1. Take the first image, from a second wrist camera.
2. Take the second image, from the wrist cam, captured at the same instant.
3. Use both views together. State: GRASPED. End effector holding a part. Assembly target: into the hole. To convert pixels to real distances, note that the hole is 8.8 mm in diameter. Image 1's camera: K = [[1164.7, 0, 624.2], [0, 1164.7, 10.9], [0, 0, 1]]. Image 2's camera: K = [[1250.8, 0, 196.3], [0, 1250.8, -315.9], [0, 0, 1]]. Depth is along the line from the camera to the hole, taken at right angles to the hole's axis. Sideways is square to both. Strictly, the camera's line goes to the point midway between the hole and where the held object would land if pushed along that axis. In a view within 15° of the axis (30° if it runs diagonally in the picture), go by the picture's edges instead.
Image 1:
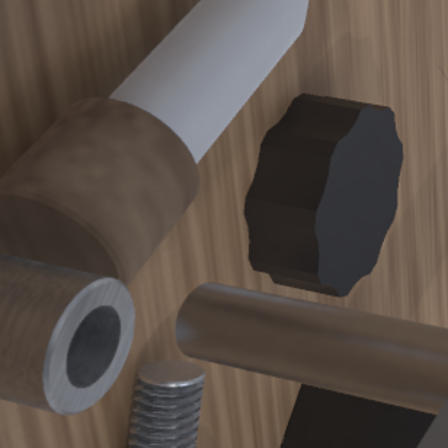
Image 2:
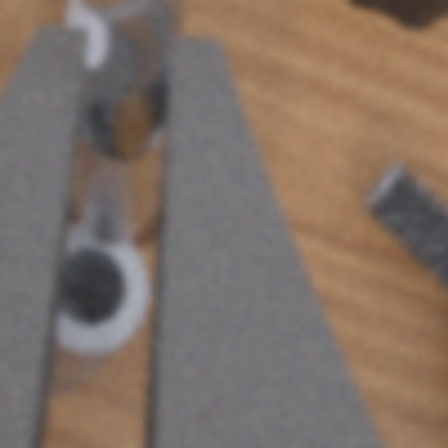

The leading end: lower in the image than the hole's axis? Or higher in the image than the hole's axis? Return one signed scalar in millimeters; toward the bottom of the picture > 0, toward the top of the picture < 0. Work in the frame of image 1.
-5
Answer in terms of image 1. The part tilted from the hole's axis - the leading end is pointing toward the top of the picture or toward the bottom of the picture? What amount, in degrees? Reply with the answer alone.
0°
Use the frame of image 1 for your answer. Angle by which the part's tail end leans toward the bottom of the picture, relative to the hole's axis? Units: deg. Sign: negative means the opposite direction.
0
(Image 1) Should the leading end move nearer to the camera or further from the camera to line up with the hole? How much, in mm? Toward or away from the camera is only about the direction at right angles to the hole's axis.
3 mm nearer
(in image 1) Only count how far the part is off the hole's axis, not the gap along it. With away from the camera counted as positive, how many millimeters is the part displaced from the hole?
3 mm
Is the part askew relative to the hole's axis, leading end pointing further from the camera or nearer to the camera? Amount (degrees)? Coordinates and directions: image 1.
13° further
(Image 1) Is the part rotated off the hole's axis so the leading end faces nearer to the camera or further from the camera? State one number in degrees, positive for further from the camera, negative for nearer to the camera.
13
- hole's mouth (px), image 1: [94, 346]
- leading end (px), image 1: [197, 318]
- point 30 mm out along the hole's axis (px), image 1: [351, 406]
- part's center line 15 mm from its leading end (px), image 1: [307, 342]
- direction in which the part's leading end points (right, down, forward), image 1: [-0.91, -0.05, 0.41]
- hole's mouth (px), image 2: [91, 286]
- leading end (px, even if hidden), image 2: [113, 210]
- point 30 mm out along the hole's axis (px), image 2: [153, 205]
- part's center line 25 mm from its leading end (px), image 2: [118, 154]
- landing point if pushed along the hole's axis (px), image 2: [98, 233]
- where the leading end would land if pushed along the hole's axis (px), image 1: [127, 302]
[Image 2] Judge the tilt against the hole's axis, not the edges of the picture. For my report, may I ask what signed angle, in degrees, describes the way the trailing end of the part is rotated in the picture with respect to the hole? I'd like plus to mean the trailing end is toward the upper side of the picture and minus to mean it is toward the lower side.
-6°
